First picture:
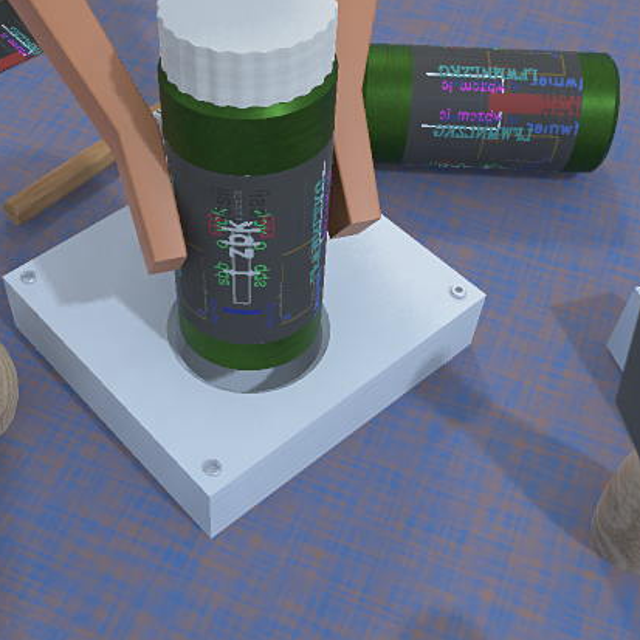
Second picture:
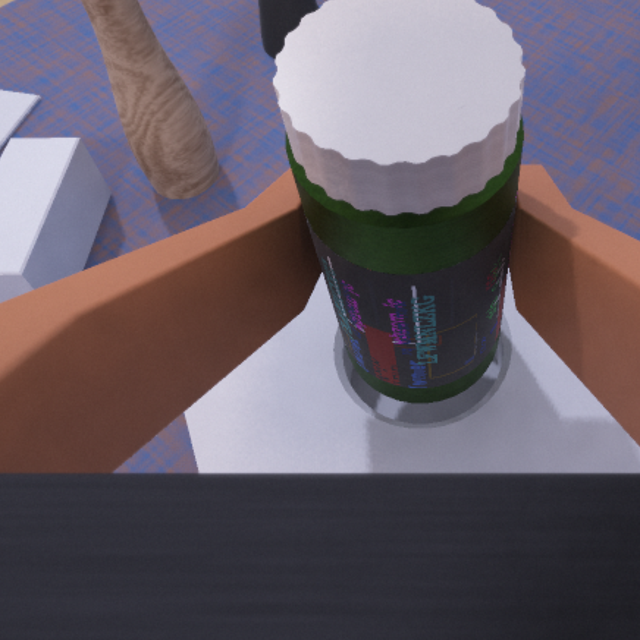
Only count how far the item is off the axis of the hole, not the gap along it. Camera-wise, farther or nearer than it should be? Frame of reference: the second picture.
Farther
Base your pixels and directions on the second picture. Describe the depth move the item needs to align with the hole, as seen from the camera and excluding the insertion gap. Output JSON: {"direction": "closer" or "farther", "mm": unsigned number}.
{"direction": "closer", "mm": 1.3}
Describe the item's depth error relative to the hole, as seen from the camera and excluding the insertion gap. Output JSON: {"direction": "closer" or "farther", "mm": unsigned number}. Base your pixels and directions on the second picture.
{"direction": "farther", "mm": 1.3}
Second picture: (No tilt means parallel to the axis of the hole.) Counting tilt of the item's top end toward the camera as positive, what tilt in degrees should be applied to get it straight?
-5°
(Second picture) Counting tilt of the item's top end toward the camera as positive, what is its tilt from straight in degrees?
5°
